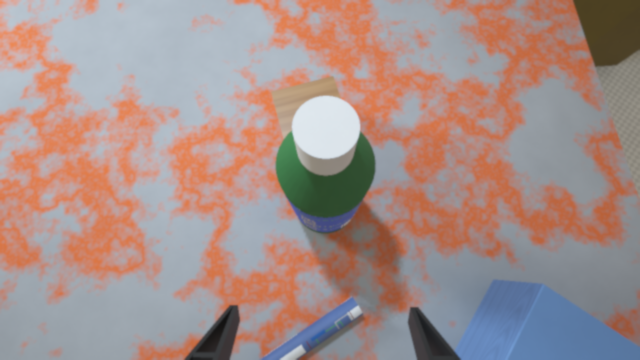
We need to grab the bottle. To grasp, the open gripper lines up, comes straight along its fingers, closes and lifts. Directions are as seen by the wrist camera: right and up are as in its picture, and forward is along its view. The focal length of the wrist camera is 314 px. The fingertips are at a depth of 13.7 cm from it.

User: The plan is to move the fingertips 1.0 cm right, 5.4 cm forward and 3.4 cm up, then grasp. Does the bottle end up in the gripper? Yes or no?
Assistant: No

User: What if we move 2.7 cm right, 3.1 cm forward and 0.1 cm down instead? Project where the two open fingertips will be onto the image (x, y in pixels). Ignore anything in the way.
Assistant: [304, 289] and [443, 291]

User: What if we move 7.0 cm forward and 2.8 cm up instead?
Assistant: [266, 226] and [378, 226]

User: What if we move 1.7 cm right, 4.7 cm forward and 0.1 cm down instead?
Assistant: [288, 281] and [415, 282]

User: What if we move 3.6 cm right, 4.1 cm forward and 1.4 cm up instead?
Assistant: [320, 256] and [451, 258]

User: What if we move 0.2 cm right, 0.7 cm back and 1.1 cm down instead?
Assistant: [240, 346] and [419, 349]

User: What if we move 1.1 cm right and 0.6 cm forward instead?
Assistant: [266, 306] and [429, 308]
